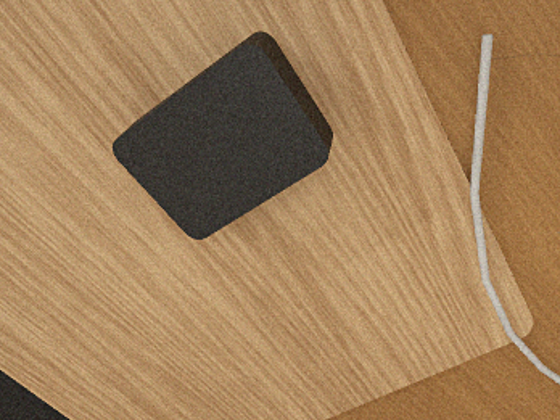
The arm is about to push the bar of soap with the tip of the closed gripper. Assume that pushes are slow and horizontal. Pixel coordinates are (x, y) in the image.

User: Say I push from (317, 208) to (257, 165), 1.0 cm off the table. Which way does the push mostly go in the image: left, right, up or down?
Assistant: left

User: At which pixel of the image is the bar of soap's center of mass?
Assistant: (227, 143)

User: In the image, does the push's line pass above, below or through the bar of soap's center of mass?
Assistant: Through it

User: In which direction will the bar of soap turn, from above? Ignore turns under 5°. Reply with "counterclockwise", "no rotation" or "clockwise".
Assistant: no rotation
